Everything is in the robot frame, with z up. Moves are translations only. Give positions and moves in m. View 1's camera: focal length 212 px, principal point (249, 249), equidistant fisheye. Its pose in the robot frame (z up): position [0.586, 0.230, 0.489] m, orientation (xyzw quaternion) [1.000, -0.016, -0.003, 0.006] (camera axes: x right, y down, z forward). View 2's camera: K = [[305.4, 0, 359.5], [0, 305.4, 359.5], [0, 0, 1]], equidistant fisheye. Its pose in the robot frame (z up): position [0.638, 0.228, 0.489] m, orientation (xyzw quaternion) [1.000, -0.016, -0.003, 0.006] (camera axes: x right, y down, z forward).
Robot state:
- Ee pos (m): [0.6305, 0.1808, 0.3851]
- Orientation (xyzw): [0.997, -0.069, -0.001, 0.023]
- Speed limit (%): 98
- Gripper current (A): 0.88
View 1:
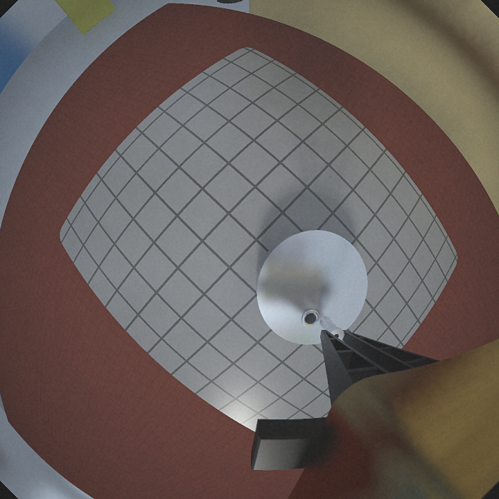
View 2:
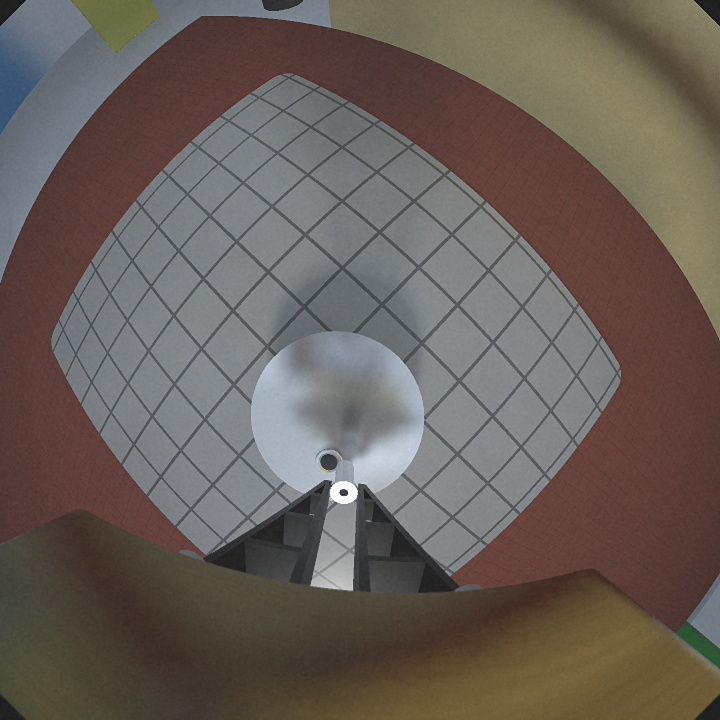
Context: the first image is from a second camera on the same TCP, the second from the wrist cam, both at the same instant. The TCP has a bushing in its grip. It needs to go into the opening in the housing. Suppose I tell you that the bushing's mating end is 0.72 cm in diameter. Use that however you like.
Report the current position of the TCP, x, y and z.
[0.6305, 0.1808, 0.3851]

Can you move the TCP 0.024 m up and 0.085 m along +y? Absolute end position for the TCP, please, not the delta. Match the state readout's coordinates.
[0.6305, 0.2658, 0.4091]

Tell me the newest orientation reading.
[0.997, -0.069, -0.001, 0.023]

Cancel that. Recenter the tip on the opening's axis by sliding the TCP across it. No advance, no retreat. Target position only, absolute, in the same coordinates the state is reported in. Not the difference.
[0.6232, 0.1810, 0.3851]
